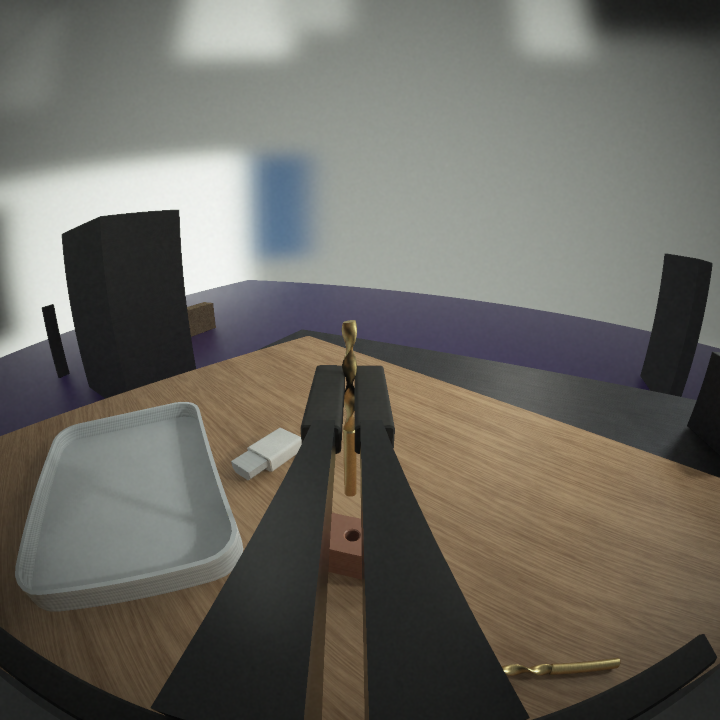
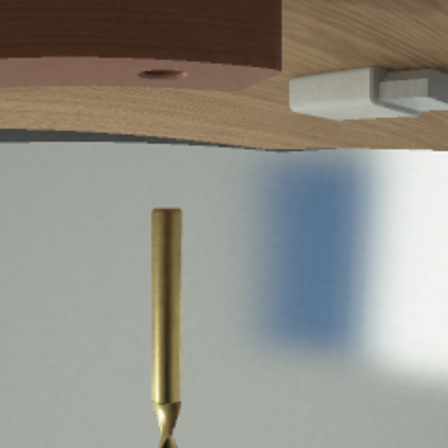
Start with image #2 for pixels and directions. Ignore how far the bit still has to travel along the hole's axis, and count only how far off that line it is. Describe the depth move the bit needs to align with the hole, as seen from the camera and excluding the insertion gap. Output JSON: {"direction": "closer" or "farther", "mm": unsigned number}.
{"direction": "closer", "mm": 5.8}
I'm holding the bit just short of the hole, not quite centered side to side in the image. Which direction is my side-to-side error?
Rightward.
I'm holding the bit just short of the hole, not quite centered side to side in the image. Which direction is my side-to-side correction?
Leftward.
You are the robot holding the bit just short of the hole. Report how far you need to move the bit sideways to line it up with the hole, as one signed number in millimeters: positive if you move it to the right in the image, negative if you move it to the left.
-0.8 mm
